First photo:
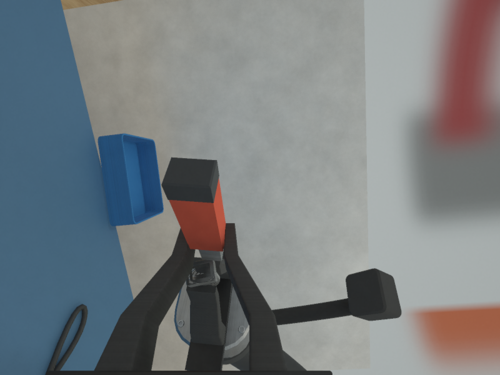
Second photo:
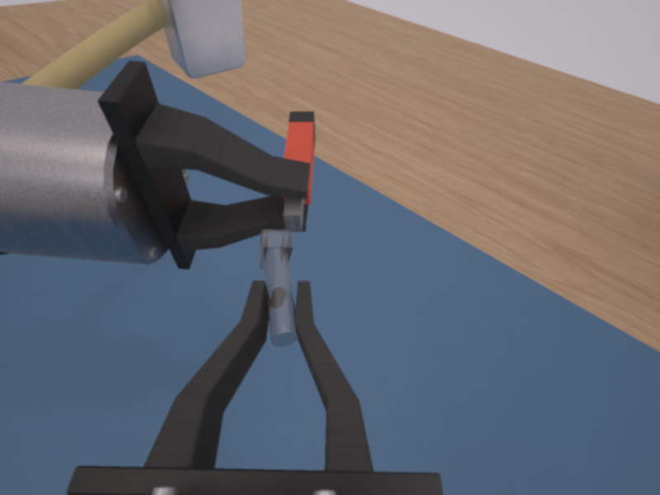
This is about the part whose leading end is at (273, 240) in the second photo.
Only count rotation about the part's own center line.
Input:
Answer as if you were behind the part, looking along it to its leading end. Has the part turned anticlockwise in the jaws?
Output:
No
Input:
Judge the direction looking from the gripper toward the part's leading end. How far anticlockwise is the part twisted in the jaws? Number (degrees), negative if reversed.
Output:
-17
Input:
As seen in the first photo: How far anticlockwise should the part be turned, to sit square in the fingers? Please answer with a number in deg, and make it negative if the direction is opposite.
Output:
-17
